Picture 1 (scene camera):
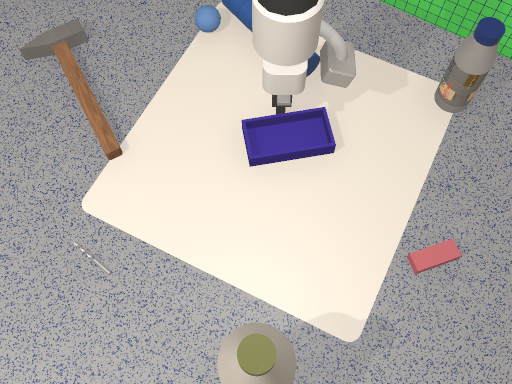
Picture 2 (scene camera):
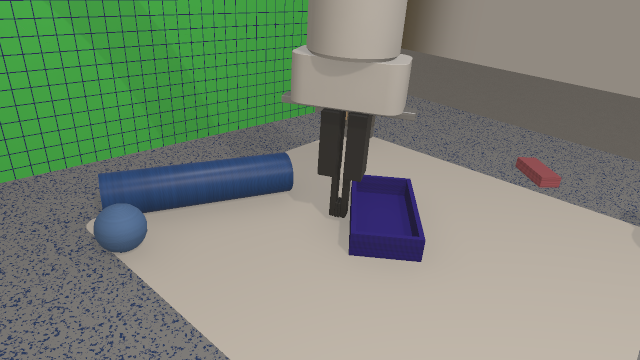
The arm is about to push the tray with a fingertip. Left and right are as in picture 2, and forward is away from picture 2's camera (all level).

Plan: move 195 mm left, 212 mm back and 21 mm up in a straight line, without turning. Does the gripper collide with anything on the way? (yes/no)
no
